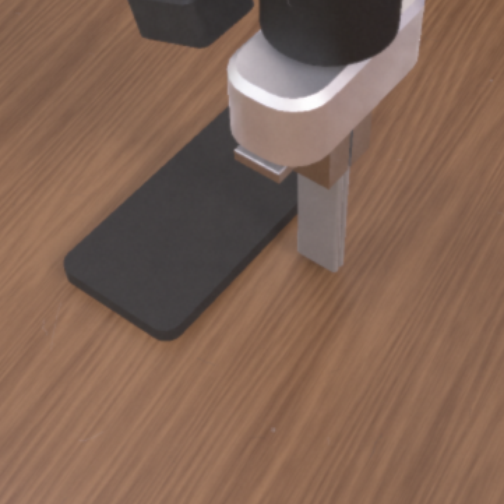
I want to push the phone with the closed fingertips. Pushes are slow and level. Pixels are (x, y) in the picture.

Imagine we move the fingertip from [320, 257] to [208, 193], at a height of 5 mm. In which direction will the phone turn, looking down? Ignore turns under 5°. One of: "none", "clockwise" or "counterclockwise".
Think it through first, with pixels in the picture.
In the picture, it goes mostly left.
The center of mass is at [209, 209].
The push's line passes above the center of mass.
Pushing left, above the center of mass, turns it counterclockwise.
Answer: counterclockwise
